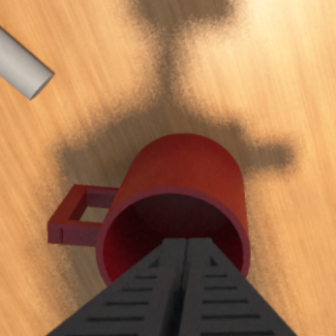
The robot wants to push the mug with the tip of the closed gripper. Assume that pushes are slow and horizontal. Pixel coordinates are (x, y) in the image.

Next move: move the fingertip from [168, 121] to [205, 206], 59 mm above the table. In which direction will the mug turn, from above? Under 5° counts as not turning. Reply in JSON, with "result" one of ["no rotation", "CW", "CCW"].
{"result": "CW"}
